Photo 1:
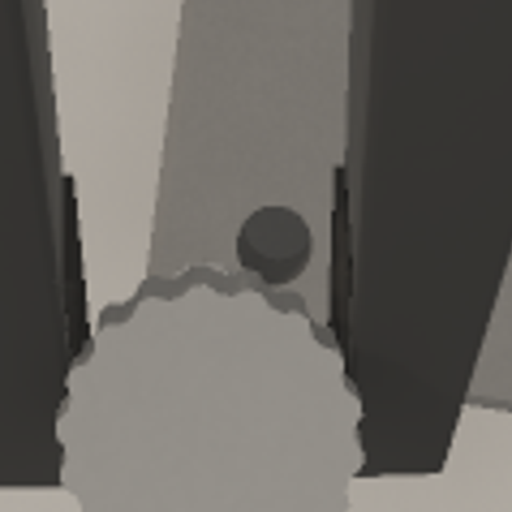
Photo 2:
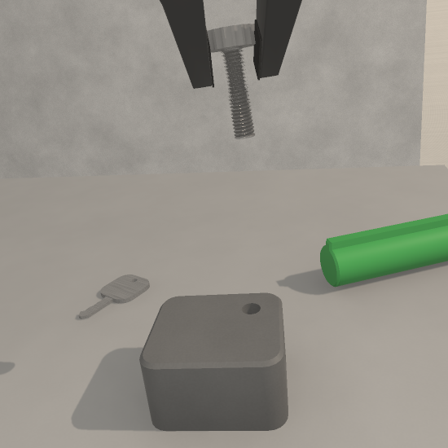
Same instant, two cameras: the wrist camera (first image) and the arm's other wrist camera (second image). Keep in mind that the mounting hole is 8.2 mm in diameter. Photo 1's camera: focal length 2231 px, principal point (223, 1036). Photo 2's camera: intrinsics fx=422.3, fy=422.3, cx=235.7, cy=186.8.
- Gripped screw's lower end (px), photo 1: (206, 313)
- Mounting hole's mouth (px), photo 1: (274, 245)
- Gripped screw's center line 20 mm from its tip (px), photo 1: (208, 375)
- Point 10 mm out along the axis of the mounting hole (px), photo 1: (272, 257)
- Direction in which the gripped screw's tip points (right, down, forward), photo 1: [-0.01, -0.50, 0.87]
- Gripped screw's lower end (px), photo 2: (244, 137)
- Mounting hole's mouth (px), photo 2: (251, 308)
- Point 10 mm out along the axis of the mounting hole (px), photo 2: (249, 288)
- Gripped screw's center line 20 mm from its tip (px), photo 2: (236, 81)
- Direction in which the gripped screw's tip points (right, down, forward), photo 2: [0.15, 0.96, 0.25]
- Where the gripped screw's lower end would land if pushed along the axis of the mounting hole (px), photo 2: (260, 312)
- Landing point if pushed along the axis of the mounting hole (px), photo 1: (241, 206)

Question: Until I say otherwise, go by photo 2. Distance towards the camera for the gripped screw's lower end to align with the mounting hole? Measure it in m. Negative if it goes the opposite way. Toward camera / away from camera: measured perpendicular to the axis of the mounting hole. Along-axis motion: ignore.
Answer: -0.0038

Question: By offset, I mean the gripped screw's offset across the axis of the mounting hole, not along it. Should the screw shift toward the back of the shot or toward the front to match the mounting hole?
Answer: Toward the back

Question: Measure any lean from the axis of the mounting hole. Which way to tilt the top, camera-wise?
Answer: Toward the camera.

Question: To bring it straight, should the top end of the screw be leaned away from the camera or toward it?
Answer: Lean it 3 degrees toward the camera.

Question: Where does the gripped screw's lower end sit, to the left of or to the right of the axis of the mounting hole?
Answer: Right

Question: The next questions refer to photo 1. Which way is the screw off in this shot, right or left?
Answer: It's off to the left.
